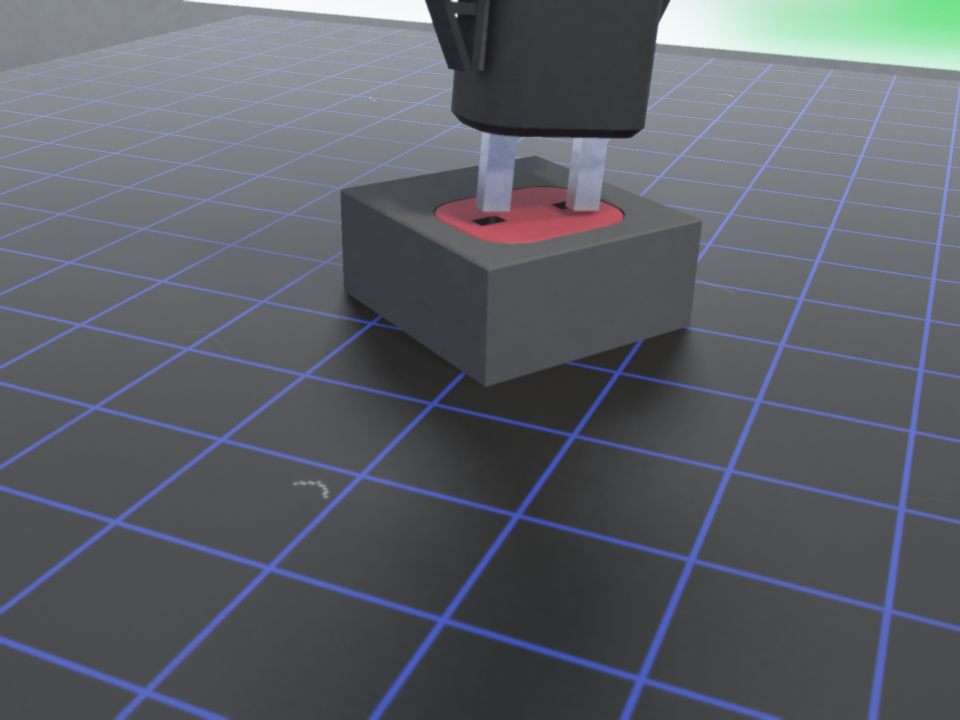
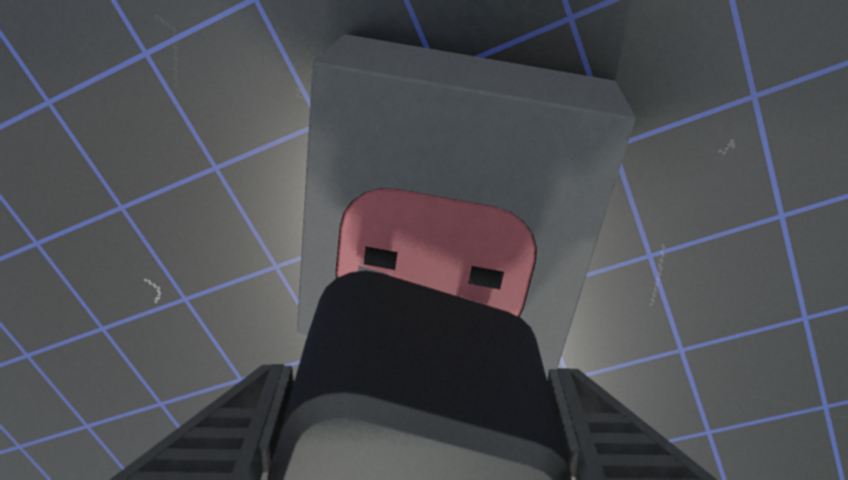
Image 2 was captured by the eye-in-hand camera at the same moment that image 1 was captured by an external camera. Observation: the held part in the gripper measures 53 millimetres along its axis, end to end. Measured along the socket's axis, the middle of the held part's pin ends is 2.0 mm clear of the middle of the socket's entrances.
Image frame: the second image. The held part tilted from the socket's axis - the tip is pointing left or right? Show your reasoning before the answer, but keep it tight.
Tip at (421, 292)
30 mm back along its center line: (420, 386)
If it were straight, that would be at (399, 389)
The difference has a component of 19.3 px right
At about 6.06 px/mm, that's 19.3 / 6.06 = 3.2 mm
Its rear end leans asin(3.2 / 30) = 6° that way, so its tip points left
Answer: Left
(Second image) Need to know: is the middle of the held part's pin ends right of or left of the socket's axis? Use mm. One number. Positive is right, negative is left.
-1.3
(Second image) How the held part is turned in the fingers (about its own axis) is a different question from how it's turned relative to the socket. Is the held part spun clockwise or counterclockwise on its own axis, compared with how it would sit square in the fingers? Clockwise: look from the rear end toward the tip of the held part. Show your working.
Across its tip, its midline runs from (355, 271) to (485, 311)
Square in the fingers, that would run from (352, 291) to (490, 293)
So it's rolled about 19° clockwise
Answer: Clockwise
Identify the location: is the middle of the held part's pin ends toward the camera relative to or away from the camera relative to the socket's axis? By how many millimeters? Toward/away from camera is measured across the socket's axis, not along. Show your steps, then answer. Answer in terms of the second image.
The second image: tip at (421, 292), socket at (433, 268)
The first image: tip at (538, 211), socket at (529, 212)
Let g be the gap along the axis, d the offset away from the second image's camera, and s the offset to the right in the second image
s ≈ -1.3 mm
In the second image it looks 5.3 mm out along the axis: 0.52 g + 0.86 d + 0.01 s = 5.3
In the first image it looks 0.4 mm out along the axis: 0.95 g - 0.25 d + 0.18 s = 0.4
Solving: g = 2.0 mm, d = 5.0 mm
Answer: 5.0 mm away
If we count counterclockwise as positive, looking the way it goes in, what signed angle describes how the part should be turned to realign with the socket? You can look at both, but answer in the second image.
11°
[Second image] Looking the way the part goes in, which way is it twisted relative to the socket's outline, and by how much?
Clockwise, 11°
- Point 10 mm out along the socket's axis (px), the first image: (531, 168)
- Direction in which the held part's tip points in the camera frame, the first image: [-0.09, 0.93, 0.36]
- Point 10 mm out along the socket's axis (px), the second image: (427, 294)
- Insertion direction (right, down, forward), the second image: [0.12, -0.47, 0.88]
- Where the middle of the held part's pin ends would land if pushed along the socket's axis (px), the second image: (422, 286)
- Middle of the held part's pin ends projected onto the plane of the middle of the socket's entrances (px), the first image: (537, 219)
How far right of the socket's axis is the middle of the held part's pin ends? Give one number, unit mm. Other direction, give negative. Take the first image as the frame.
1.9
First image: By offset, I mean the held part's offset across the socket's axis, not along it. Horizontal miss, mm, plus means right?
1.9 mm
